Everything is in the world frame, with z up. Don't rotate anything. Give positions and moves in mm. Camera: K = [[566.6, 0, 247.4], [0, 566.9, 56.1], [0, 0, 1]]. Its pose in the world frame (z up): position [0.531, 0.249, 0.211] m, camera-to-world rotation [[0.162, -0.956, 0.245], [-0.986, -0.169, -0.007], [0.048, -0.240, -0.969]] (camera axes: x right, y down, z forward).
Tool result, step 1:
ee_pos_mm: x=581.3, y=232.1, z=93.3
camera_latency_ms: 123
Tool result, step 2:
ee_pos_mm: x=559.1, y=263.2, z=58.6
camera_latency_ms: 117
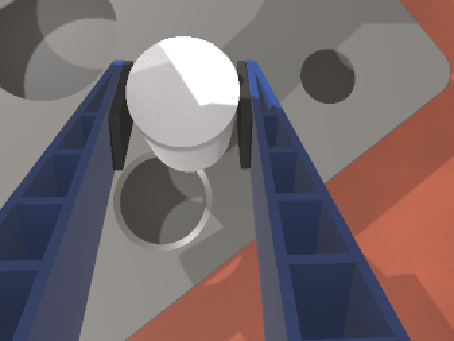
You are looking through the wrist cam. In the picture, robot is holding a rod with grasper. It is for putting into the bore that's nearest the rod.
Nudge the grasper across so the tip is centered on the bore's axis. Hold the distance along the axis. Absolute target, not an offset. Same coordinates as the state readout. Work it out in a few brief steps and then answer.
Now at x=559.1, y=263.2, z=58.6
Move by x=-23.5, y=4.8, z=0.0
x: 559.1 - 23.5 = 535.6
y: 263.2 + 4.8 = 268.0
z: 58.6 + 0.0 = 58.6
=> x=535.6, y=268.0, z=58.6

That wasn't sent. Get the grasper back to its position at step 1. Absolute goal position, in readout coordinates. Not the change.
x=581.3, y=232.1, z=93.3

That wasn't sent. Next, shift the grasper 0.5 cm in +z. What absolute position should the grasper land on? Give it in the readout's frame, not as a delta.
x=559.1, y=263.2, z=63.6
